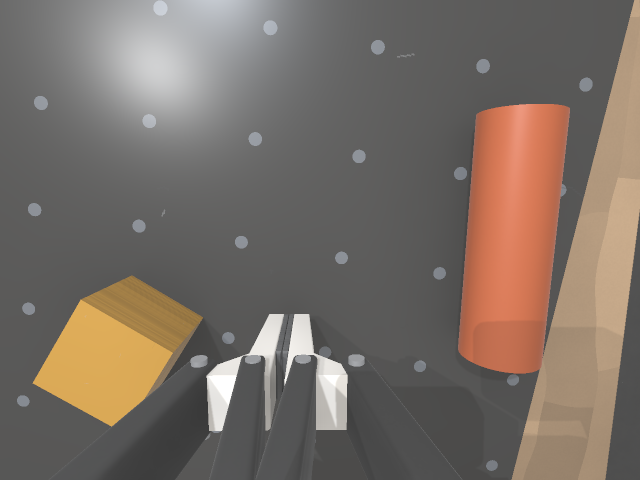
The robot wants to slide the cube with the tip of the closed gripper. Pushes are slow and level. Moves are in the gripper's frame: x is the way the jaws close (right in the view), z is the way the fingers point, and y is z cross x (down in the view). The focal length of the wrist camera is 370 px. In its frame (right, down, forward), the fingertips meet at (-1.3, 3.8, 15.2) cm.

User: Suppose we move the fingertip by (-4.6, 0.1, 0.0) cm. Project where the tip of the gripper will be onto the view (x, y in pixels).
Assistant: (178, 336)

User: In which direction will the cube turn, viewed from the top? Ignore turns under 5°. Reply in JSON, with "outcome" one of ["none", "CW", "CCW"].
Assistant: {"outcome": "CCW"}

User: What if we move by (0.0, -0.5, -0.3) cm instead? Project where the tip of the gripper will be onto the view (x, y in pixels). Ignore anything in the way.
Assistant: (288, 323)

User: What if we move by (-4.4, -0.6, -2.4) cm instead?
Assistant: (157, 343)

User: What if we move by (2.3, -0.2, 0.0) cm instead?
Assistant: (345, 328)
